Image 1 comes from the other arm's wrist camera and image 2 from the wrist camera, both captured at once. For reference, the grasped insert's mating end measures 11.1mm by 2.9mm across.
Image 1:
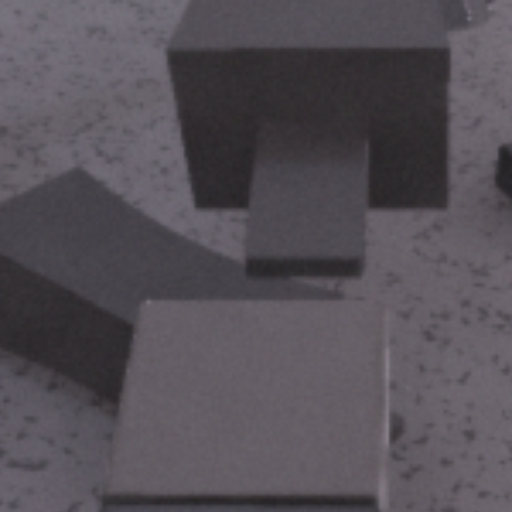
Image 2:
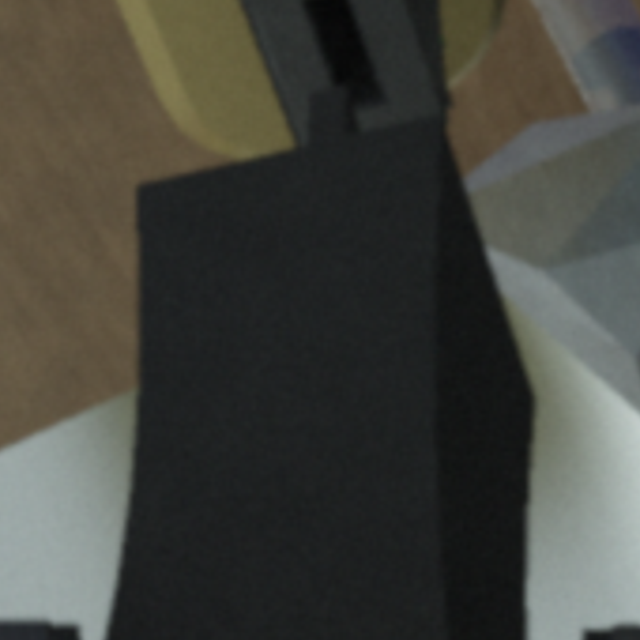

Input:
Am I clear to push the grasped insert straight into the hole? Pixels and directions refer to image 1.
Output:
No. Shift the grasped insert 2.4 mm to the left and 1.0 mm away from the viewer. Then guide it straight in.
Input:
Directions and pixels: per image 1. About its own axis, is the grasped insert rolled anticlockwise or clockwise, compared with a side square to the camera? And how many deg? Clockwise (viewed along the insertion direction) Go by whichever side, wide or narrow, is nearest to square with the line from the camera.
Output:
clockwise, 7 deg
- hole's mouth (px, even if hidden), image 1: (269, 346)
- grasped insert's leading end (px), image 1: (303, 268)
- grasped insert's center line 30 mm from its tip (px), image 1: (320, 65)
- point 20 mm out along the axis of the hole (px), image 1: (286, 191)
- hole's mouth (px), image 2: (345, 51)
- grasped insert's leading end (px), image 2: (347, 140)
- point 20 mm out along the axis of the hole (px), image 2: (344, 201)
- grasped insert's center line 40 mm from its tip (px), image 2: (339, 527)
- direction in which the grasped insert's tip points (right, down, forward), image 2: [0.01, -0.53, 0.85]
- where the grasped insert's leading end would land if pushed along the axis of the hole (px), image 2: (347, 76)
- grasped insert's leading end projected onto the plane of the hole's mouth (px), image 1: (296, 342)
